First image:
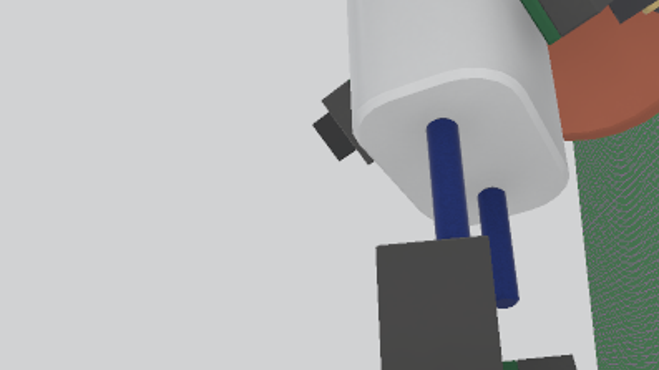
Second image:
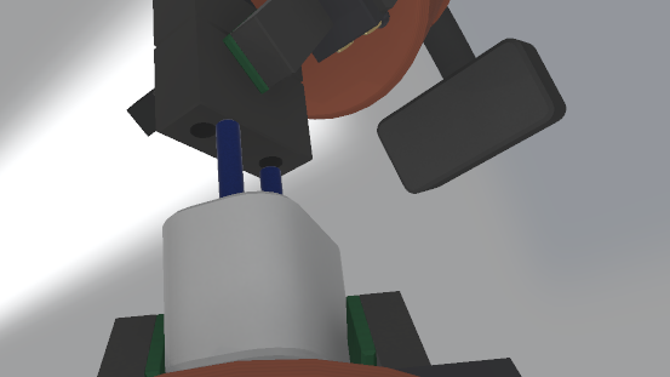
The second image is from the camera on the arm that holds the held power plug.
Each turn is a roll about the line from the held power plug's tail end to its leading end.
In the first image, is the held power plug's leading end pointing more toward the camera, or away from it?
toward
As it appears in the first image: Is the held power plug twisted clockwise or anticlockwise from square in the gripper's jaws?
clockwise
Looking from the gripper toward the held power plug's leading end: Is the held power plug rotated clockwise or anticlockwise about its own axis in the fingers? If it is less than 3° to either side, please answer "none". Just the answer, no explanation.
anticlockwise
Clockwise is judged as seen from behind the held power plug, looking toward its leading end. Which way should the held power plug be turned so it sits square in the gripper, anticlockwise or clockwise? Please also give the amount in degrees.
21.4° clockwise
